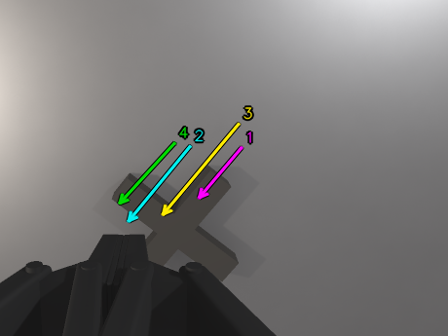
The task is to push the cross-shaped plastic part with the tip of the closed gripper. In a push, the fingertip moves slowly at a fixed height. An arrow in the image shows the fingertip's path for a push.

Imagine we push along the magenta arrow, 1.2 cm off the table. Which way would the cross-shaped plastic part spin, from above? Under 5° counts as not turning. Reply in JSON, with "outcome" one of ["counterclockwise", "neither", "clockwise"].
{"outcome": "neither"}
